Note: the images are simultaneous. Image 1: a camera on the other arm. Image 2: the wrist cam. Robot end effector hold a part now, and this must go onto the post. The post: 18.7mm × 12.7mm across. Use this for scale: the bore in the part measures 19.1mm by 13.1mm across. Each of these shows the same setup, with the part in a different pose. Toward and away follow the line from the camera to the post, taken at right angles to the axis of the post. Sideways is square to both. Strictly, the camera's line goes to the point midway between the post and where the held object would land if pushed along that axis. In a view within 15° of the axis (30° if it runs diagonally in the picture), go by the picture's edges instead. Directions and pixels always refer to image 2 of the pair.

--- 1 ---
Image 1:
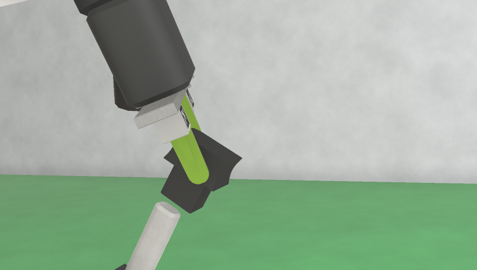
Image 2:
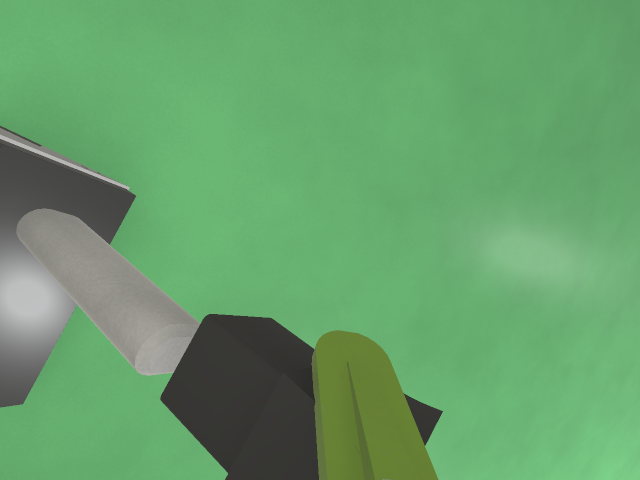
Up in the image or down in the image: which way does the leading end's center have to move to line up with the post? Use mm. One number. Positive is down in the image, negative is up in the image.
+6.1

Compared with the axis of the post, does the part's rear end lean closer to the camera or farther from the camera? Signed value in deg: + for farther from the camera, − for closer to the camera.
+2

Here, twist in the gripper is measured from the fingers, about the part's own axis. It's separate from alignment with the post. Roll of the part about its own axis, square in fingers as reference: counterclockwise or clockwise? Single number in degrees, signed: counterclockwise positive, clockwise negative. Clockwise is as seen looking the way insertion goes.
-27

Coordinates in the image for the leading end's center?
(223, 353)

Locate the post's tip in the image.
(179, 354)

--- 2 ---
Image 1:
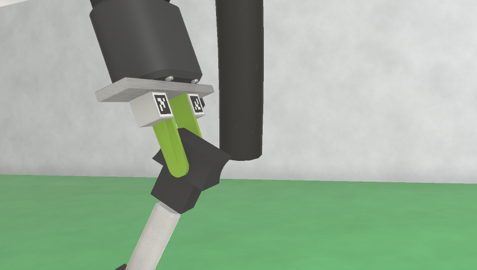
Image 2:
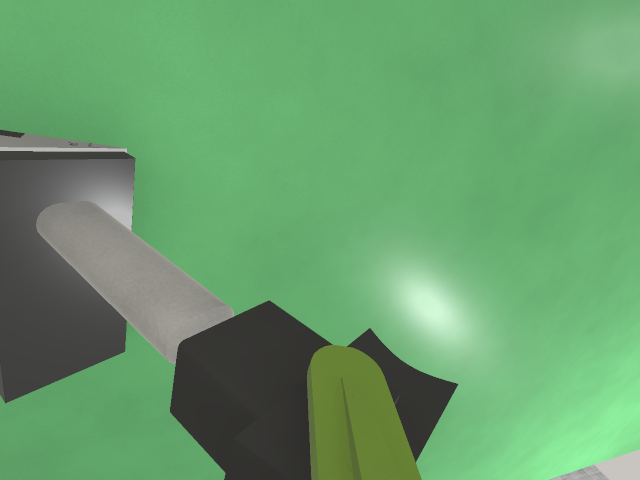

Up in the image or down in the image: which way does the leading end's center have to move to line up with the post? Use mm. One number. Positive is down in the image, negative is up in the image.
0.0

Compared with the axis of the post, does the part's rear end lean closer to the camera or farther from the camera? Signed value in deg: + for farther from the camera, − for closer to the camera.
0

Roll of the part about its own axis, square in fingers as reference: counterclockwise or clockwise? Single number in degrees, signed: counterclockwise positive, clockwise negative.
0

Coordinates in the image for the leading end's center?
(223, 352)

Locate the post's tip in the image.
(208, 338)

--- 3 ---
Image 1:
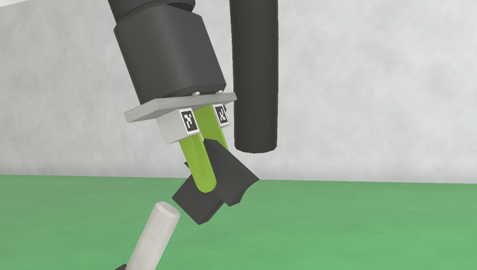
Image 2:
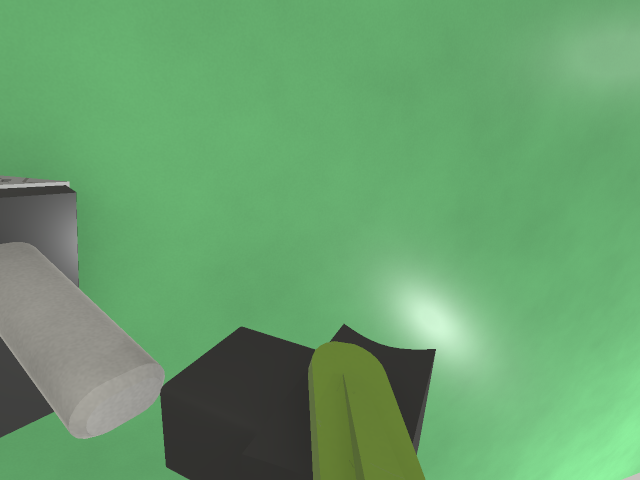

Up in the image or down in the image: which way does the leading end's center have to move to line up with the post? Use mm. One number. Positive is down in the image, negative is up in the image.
+12.0

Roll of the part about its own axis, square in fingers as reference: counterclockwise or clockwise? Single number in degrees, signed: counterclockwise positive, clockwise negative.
-2

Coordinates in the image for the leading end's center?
(207, 389)

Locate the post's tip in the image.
(127, 405)

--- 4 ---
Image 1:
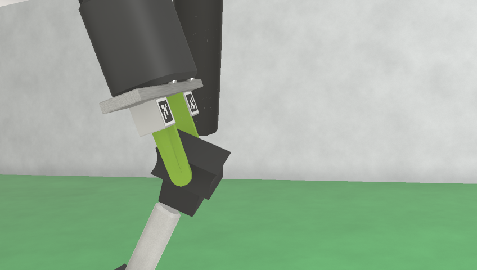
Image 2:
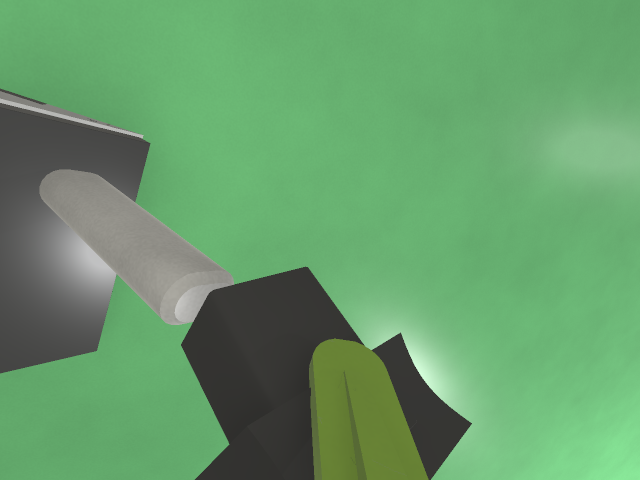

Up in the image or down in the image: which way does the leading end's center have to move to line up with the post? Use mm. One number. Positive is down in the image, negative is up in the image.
+5.1

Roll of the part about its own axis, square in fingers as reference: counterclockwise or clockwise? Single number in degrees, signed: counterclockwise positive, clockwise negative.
-1

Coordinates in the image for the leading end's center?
(247, 303)

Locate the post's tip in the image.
(205, 301)
